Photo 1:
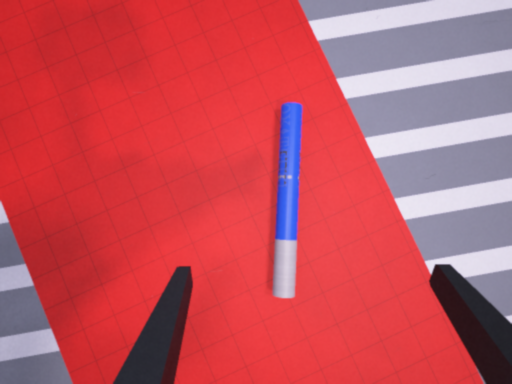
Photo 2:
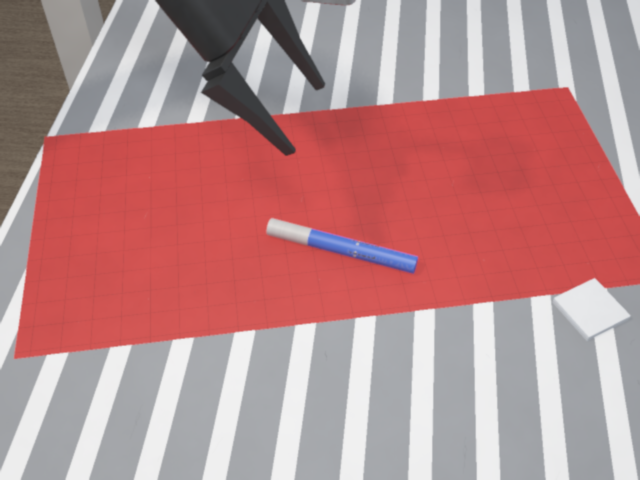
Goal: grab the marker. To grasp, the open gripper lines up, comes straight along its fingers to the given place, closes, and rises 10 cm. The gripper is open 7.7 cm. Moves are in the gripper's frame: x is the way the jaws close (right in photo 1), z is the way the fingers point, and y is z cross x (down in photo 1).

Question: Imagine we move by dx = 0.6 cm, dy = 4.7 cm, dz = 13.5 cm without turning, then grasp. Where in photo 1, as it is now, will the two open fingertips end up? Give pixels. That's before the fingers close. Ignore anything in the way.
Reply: (235, 189) and (339, 188)

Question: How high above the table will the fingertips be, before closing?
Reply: 0.8 cm

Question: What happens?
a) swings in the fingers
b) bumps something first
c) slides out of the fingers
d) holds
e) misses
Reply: d
